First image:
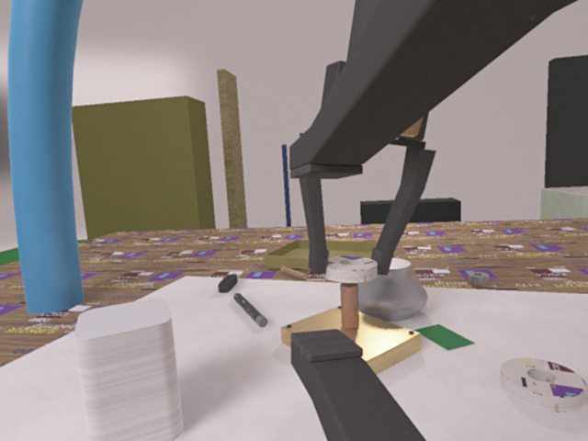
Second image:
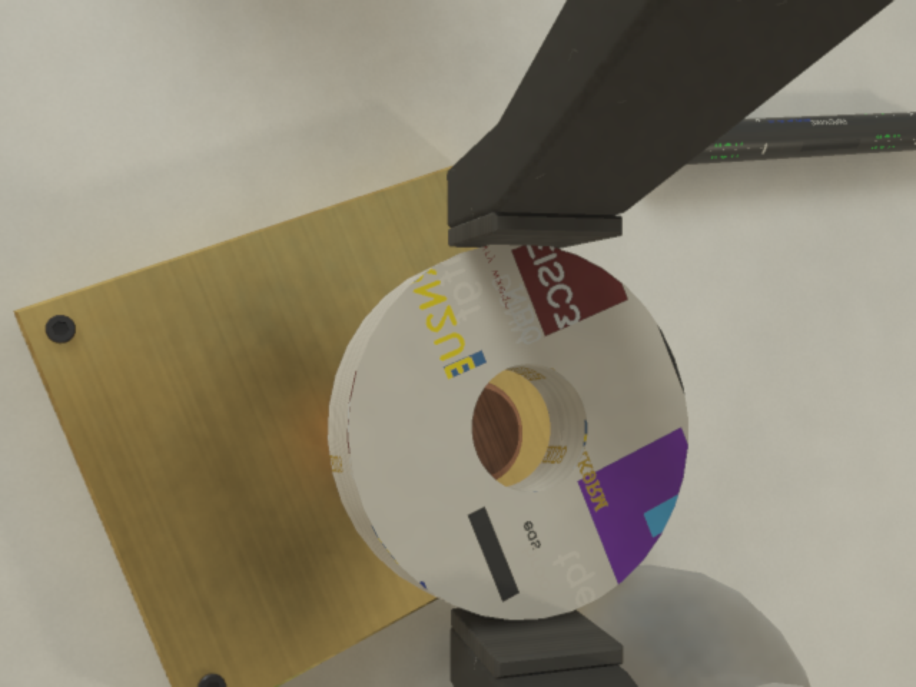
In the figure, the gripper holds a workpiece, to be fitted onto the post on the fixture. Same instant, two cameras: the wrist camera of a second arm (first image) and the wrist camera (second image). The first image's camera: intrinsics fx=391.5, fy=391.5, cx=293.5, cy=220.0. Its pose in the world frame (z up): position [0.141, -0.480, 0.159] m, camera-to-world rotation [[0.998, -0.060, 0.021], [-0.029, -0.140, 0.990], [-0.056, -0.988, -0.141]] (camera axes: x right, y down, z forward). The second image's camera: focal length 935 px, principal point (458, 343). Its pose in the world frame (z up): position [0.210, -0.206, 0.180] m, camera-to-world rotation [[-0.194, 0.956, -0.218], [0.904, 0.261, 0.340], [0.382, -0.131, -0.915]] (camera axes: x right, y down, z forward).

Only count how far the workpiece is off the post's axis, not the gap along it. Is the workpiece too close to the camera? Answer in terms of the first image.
Yes.

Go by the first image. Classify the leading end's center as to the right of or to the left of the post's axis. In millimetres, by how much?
0 mm

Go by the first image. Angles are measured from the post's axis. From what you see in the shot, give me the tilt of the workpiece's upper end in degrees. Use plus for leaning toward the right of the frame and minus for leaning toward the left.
2.9°

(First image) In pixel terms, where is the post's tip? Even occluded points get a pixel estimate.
(348, 283)

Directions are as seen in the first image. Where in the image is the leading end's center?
(348, 274)

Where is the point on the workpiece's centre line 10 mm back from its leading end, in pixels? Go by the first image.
(348, 263)

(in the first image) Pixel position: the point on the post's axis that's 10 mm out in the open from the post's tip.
(348, 272)

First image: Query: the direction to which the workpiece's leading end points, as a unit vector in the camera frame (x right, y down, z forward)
[0.01, 0.99, 0.15]

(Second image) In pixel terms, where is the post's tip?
(478, 431)

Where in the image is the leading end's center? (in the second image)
(497, 427)

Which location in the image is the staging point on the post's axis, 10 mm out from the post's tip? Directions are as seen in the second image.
(508, 428)

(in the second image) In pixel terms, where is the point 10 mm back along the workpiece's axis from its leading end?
(528, 427)

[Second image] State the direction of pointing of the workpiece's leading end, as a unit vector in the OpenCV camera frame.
[-0.36, 0.09, 0.93]

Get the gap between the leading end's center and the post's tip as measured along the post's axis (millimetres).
8

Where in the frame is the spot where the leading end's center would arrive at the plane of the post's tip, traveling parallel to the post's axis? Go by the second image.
(474, 430)

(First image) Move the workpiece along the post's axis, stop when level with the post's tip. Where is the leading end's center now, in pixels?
(349, 283)
